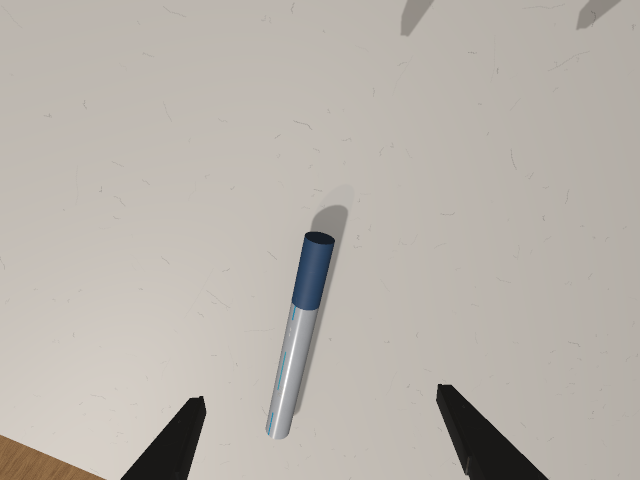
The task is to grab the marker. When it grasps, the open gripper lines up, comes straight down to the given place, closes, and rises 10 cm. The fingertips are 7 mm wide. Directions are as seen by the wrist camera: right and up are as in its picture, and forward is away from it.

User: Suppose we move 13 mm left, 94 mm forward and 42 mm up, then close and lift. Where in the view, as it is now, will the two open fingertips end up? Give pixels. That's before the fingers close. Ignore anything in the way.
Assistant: (231, 252) and (360, 246)

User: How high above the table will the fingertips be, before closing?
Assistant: 5 mm

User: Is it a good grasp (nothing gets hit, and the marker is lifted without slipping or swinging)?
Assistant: Yes.

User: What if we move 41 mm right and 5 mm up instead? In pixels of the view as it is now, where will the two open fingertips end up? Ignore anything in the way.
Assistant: (344, 386) and (575, 374)

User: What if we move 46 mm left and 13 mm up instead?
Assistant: (50, 358) and (283, 347)

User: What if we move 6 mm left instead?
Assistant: (185, 404) and (417, 392)
